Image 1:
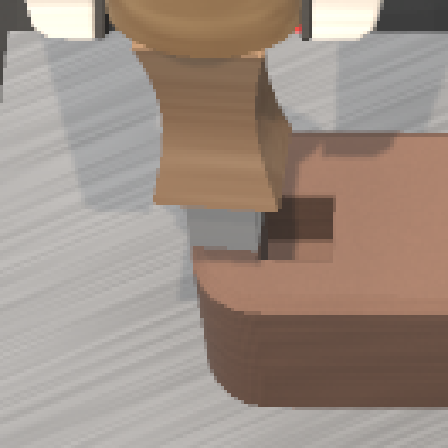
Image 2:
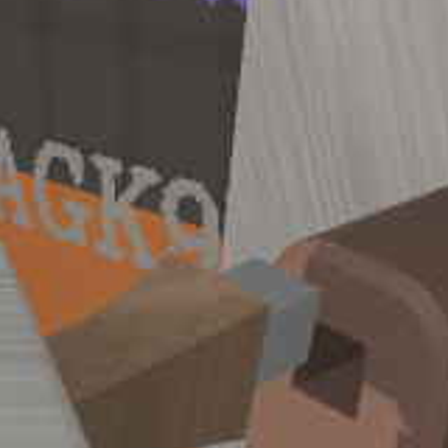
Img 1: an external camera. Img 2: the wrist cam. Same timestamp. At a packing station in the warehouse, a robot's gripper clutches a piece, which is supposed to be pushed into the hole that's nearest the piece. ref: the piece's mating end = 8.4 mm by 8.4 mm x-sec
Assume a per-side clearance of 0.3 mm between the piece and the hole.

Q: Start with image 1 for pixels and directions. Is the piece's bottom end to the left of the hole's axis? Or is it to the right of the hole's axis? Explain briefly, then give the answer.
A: Tip at (228, 221), hole at (296, 226)
Gap along the axis ≈ 5.7 mm
Pushed straight in, it lands at (231, 243)
Its miss has a component of 66.3 px left
Scale that way ≈ 8.04 px/mm
Offset = 66.3 / 8.04 = 8.2 mm
Answer: Left
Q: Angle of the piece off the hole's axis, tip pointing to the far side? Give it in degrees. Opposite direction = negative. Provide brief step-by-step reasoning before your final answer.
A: If it were straight, the piece would be seen about 29° from end-on
It's seen about 34° from end-on
Its back end leans 34 - 29 = 5° to the far side, so its tip points to the near side
Answer: -5
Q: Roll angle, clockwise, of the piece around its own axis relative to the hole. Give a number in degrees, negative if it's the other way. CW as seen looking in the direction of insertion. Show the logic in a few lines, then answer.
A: Across its tip, its midline runs from (196, 218) to (260, 223)
Matched to the hole, that would run from (196, 220) to (261, 221)
So it's rolled about 4° clockwise
Answer: 4
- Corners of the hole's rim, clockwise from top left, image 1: (262, 194), (334, 195), (330, 259), (258, 258)
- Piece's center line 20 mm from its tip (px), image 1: (218, 126)
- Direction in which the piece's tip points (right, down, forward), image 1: [0.01, 0.68, 0.73]
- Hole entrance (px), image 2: (327, 368)
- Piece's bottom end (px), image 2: (283, 308)
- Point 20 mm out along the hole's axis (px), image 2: (192, 428)
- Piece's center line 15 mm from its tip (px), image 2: (187, 356)
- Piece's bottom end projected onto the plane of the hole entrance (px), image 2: (320, 293)
